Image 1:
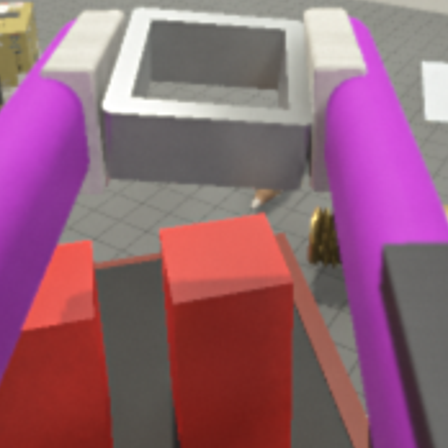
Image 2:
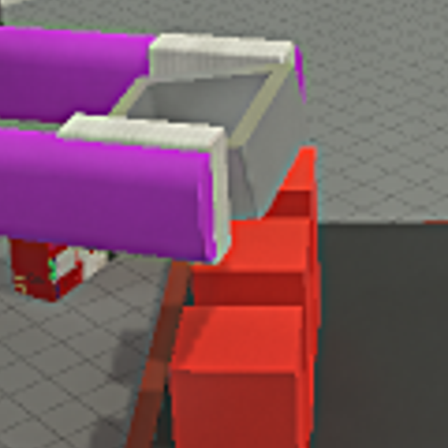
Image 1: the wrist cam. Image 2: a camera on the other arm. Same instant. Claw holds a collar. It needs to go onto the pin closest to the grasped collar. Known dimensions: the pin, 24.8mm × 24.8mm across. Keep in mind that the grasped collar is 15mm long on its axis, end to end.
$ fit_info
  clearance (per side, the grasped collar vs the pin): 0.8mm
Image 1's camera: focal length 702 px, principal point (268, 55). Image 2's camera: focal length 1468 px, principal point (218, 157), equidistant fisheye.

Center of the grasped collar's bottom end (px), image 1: (210, 125)
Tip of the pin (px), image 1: (222, 254)
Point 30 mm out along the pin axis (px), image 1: (218, 133)
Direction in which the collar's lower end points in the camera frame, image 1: [-0.10, 0.84, 0.54]
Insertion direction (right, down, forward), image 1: [0.00, 0.92, 0.38]
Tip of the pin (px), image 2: (237, 337)
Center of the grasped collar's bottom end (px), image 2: (207, 177)
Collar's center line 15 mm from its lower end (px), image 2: (186, 109)
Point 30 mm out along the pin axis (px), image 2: (230, 204)
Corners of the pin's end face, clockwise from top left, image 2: (183, 306), (301, 306), (295, 371), (168, 370)
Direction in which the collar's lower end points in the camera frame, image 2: [0.25, 0.87, 0.43]
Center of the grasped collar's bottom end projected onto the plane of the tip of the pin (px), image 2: (216, 331)
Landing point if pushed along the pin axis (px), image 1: (216, 269)

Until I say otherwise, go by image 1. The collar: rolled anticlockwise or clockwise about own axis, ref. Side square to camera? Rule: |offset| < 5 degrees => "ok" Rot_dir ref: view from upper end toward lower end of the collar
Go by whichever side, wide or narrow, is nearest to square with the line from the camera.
ok

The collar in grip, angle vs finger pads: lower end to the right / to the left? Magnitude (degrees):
Left, 5 degrees

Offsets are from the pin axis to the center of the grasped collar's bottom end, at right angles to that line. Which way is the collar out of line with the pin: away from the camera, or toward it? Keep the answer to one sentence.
It is out of line toward the camera.

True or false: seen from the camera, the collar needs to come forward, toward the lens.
False

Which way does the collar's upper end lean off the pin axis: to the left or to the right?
Right

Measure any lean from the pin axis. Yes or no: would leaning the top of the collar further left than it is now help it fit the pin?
yes

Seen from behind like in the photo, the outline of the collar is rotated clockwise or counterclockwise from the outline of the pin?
clockwise

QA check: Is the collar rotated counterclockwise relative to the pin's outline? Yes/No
No

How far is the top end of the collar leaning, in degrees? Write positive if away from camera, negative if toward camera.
-11°

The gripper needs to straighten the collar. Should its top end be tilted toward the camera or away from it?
away
